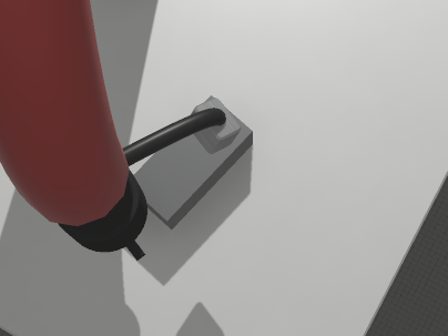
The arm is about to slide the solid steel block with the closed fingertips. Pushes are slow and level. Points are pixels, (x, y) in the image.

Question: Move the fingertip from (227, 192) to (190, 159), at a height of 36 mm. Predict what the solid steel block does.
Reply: It slides along with almost no turn.
